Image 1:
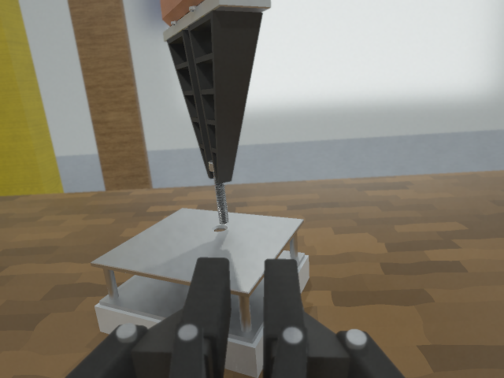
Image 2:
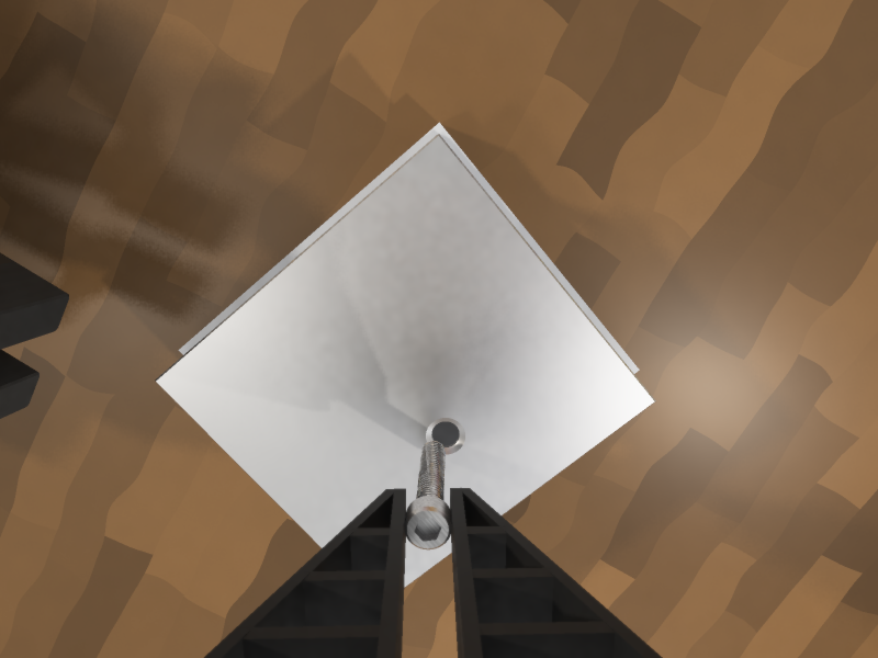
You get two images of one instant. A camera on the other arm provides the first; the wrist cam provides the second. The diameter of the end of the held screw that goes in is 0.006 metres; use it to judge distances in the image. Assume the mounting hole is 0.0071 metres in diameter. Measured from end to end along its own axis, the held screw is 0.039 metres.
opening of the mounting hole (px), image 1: (219, 228)
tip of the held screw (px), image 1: (224, 222)
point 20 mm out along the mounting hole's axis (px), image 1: (216, 197)
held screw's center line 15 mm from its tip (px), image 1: (221, 199)
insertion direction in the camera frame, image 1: [0.07, 0.95, 0.29]
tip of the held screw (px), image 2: (433, 451)
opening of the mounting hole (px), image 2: (445, 436)
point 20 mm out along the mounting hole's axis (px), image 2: (446, 472)
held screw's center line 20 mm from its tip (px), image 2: (430, 487)
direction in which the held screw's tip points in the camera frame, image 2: [0.02, -0.23, 0.97]
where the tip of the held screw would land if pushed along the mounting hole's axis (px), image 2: (433, 444)
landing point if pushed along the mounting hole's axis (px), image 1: (224, 229)
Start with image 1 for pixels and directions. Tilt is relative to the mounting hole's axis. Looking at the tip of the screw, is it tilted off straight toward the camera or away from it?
Away
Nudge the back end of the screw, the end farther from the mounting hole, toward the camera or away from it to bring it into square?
Away from it
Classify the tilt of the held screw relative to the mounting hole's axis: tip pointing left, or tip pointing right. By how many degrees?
1° right
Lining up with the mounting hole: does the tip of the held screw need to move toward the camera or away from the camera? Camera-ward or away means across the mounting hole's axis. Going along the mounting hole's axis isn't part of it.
away
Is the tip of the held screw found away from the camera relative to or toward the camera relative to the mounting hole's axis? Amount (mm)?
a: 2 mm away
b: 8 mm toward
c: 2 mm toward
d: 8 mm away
c
